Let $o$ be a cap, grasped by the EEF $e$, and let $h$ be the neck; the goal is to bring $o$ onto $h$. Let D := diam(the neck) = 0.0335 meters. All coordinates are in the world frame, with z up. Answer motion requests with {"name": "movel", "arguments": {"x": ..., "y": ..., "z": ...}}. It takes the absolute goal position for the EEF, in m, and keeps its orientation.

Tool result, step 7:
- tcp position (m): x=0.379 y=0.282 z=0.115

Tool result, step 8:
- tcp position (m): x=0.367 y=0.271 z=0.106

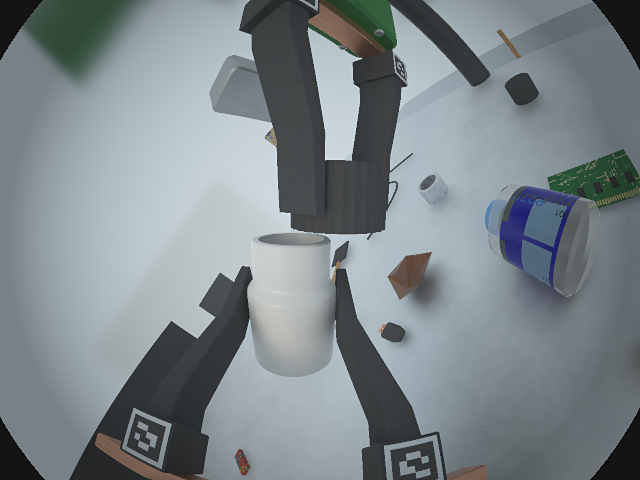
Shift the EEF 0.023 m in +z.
{"name": "movel", "arguments": {"x": 0.367, "y": 0.271, "z": 0.129}}
